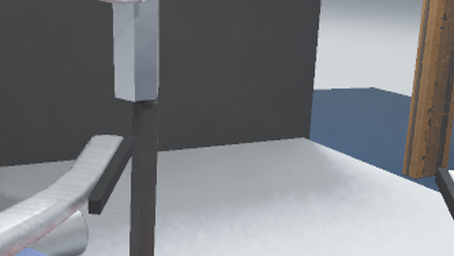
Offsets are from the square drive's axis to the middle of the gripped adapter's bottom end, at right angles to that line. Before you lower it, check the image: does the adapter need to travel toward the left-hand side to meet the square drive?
No

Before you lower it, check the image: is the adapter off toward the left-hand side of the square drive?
Yes

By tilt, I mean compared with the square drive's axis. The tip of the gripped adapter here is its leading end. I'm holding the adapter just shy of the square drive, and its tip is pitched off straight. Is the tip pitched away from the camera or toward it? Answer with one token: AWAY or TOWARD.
AWAY

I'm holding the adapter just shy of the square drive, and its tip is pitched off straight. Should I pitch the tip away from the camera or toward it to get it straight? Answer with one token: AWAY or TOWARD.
TOWARD

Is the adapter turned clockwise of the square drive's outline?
Yes.

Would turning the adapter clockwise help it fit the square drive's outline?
No.

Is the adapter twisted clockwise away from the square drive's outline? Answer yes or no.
Yes

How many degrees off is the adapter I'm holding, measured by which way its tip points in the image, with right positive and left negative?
2°
